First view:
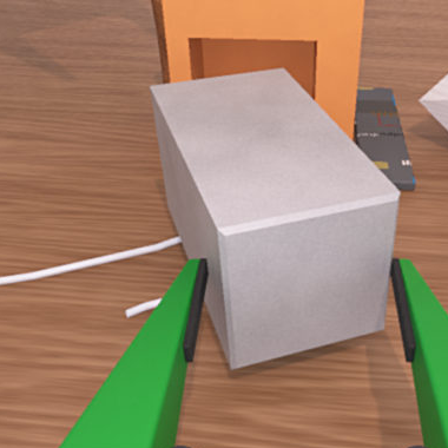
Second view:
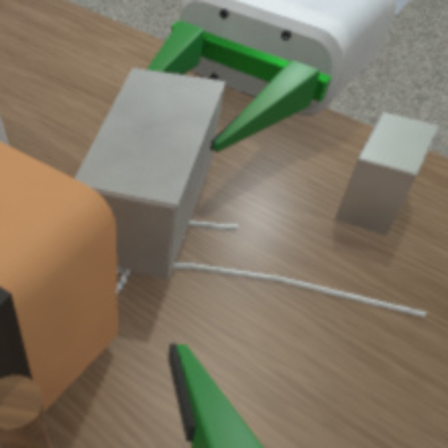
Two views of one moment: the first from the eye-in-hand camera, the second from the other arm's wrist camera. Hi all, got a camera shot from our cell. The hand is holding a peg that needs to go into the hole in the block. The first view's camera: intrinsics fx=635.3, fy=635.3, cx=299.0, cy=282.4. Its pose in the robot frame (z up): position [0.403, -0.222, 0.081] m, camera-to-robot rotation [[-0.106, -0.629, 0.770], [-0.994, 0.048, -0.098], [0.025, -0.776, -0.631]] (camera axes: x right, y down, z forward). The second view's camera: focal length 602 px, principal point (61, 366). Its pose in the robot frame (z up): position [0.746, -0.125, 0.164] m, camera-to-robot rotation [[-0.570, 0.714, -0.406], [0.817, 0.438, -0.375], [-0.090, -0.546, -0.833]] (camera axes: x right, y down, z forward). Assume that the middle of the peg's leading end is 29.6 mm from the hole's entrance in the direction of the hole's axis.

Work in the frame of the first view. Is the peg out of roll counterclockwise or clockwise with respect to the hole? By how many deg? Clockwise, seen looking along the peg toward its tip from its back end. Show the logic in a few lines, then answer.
Across its tip, its midline runs from (162, 148) to (279, 128)
Matched to the hole, that would run from (162, 146) to (279, 130)
So it's rolled about 1° counterclockwise
Answer: Counterclockwise, 1 degree
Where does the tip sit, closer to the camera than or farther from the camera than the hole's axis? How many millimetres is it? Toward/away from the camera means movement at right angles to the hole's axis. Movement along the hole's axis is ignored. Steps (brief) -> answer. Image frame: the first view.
The first view: tip at (222, 138), hole at (254, 100)
The second view: tip at (121, 235), hole at (58, 269)
Let g be the gap along the axis, d the offset away from the first view's camera, and s the offset to the right in the first view
s ≈ -8.4 mm
In the first view it looks 13.2 mm out along the axis: 0.4 g + 0.92 d + 0.04 s = 13.2
In the second view it looks 28.4 mm out along the axis: 0.89 g - 0.33 d - 0.33 s = 28.4
Solving: g = 29.5 mm, d = 1.9 mm
Answer: Farther, 1.9 mm
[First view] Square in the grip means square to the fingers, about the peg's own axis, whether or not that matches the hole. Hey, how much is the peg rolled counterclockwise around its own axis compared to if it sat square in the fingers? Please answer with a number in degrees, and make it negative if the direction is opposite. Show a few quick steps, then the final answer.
Across its tip, its midline runs from (162, 148) to (279, 128)
Square in the fingers, that would run from (162, 148) to (279, 128)
So it's rolled about 0°
Answer: 0
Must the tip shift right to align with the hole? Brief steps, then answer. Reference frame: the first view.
Tip at (222, 138), hole at (254, 100)
Gap along the axis ≈ 29.6 mm
Pushed straight in, it lands at (230, 101)
Its miss has a component of 23.4 px left
Scale that way ≈ 2.79 px/mm
Offset = 23.4 / 2.79 = 8.4 mm
Answer: Yes
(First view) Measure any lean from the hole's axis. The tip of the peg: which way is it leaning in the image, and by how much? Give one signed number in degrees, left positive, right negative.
20°
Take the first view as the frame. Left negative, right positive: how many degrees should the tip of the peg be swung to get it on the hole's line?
20°
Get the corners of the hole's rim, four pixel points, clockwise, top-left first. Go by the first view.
(187, 37), (317, 40), (312, 157), (197, 154)
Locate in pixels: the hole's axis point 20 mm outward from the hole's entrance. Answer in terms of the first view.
(250, 125)
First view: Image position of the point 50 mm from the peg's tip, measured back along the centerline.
(270, 217)
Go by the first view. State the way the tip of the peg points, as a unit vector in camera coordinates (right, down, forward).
[-0.35, -0.59, 0.73]
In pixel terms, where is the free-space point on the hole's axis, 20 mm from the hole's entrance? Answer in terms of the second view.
(90, 240)
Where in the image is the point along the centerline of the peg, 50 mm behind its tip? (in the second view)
(155, 157)
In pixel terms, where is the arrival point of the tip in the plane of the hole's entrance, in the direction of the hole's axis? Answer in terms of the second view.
(74, 280)
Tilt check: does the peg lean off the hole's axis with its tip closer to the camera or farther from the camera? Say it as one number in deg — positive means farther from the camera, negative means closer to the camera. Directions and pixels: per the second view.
-11
